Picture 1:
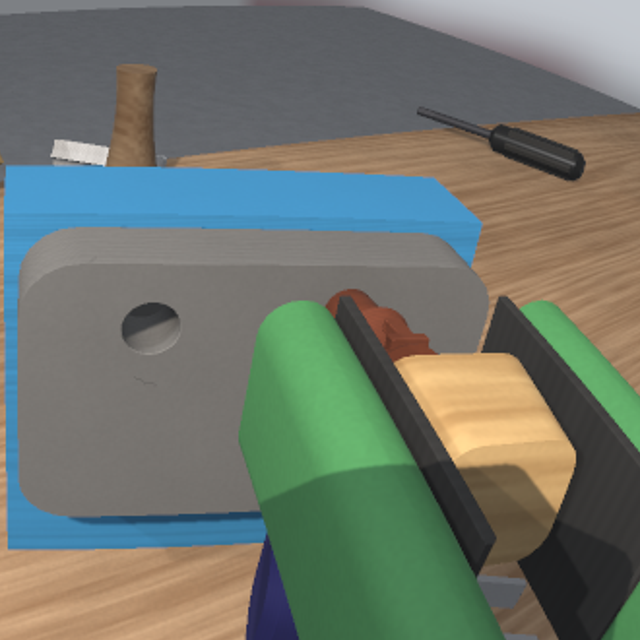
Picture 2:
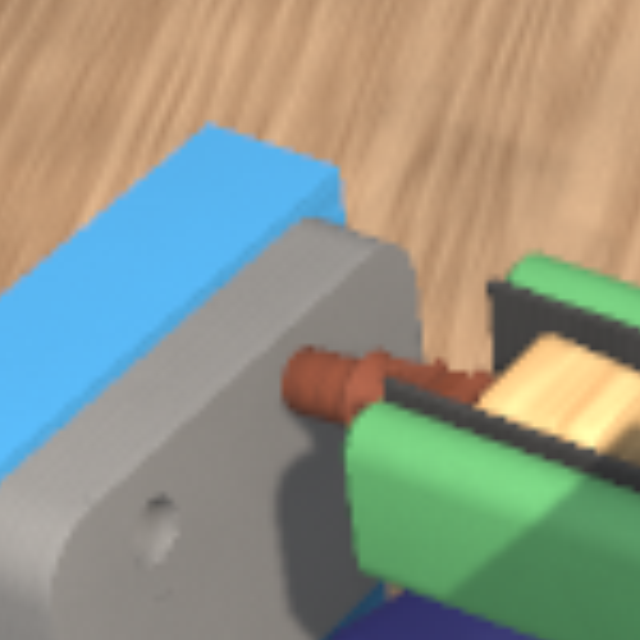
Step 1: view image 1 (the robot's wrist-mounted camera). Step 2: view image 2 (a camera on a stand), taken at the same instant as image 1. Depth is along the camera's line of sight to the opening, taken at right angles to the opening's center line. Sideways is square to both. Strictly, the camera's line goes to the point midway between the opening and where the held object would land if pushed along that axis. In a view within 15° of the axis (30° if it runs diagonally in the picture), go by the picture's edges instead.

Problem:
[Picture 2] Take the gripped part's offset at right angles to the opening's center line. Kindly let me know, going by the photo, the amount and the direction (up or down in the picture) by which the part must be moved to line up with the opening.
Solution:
Down, 22.1 mm
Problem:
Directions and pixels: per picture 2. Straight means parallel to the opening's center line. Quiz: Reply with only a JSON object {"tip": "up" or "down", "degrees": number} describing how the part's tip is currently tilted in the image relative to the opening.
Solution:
{"tip": "down", "degrees": 4.7}
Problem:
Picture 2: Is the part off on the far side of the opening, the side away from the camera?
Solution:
Yes
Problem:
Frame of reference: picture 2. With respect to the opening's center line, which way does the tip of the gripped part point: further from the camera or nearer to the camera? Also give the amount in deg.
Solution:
Further, 4.5°
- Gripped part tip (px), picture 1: (347, 313)
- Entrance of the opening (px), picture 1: (151, 329)
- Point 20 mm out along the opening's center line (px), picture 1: (173, 419)
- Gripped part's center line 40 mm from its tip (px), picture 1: (474, 475)
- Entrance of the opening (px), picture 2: (154, 532)
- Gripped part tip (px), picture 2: (301, 379)
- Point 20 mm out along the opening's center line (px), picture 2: (303, 588)
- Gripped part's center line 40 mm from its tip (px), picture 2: (592, 452)
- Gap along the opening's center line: 0.6 mm
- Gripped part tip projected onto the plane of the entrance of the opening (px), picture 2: (297, 378)
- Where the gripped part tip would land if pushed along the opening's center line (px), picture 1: (345, 311)
